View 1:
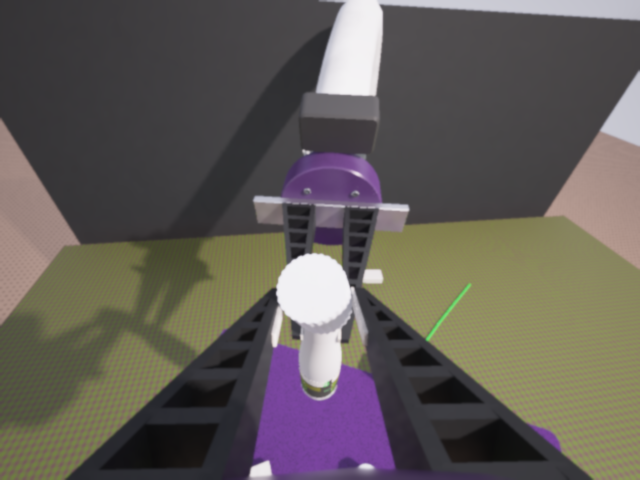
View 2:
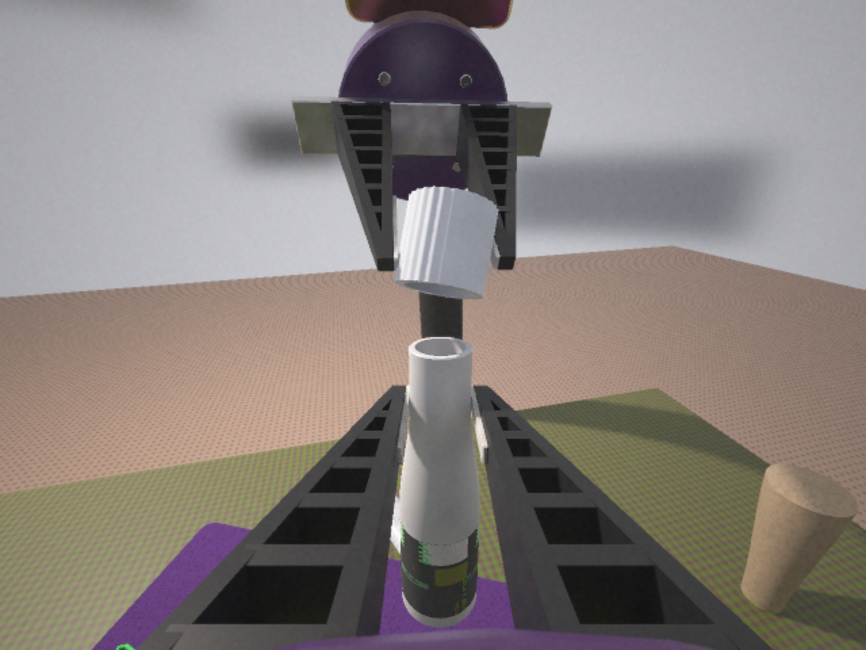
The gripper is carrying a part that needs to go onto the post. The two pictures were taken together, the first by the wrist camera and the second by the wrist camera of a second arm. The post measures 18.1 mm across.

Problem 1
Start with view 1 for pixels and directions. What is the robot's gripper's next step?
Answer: Swing the part's tail end 10° right and 19° to the far side, pivoting on its leading end. Move the part 5.2 mm to the far side. Then push it straight on.
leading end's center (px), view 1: (323, 303)
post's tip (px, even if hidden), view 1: (321, 311)
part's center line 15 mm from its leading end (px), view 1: (316, 294)
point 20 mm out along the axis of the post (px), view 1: (322, 287)
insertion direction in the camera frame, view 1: [-0.02, 0.71, 0.71]
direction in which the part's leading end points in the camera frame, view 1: [0.18, 0.44, 0.88]
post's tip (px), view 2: (440, 346)
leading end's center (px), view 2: (438, 290)
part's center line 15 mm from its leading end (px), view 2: (447, 239)
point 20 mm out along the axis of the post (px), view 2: (441, 276)
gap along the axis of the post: 15.1 mm
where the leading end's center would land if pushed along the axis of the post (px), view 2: (438, 340)
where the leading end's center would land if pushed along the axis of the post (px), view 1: (322, 321)
